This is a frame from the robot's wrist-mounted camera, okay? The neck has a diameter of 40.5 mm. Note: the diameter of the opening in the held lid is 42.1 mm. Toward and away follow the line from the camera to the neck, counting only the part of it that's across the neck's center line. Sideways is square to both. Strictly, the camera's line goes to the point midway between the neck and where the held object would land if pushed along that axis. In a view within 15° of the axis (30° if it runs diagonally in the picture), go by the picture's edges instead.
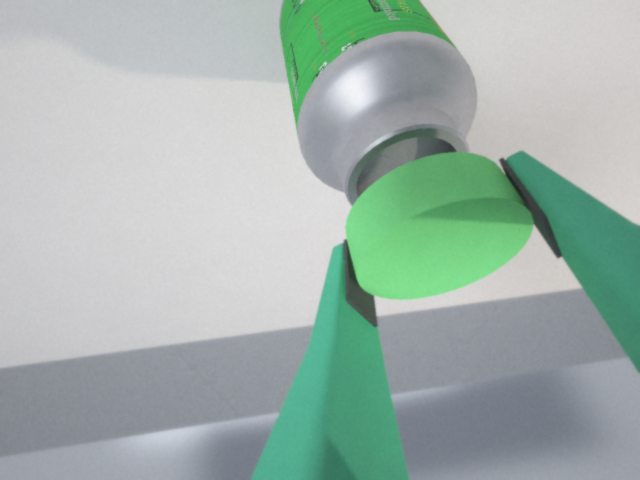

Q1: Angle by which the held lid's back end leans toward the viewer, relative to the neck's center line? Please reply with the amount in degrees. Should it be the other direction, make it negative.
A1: 0
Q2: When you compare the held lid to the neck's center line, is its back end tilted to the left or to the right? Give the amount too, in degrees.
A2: Right, 1 degree
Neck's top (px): (407, 179)
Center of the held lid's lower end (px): (423, 215)
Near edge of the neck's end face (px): (389, 137)
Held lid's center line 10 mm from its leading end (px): (434, 242)
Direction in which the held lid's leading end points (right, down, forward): [-0.16, -0.80, 0.58]
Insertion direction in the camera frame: [-0.15, -0.80, 0.58]
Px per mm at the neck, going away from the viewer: 2.0
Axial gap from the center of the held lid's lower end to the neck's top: 15 mm
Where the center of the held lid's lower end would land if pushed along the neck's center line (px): (407, 179)
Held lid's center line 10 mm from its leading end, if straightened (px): (434, 242)
